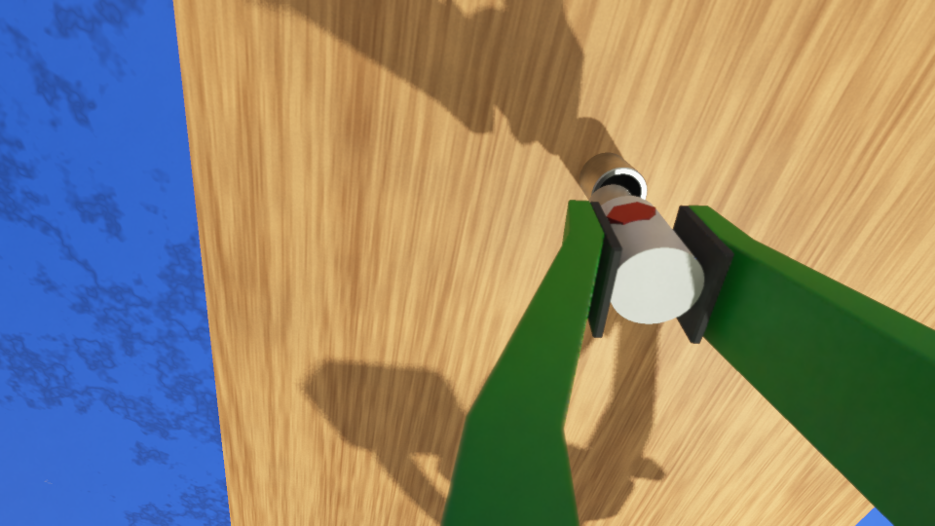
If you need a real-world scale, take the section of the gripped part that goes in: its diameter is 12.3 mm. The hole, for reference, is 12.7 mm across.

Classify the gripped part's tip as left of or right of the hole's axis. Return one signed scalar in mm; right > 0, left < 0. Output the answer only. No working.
-4.1
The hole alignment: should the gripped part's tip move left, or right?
Right
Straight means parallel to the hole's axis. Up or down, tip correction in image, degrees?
Down 3°
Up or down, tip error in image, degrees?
Up 3°
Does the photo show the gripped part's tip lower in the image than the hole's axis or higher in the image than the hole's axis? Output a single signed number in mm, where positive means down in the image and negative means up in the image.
1.1
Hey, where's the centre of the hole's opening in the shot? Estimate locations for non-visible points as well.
[619, 195]
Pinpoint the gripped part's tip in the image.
[609, 204]
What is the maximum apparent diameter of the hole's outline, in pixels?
47
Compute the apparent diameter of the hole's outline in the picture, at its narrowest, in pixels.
40
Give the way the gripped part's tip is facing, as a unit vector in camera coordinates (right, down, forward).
[0.07, -0.51, 0.86]
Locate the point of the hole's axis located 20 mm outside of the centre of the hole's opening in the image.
[641, 220]
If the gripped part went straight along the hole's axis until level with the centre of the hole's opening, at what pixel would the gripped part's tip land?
[604, 198]
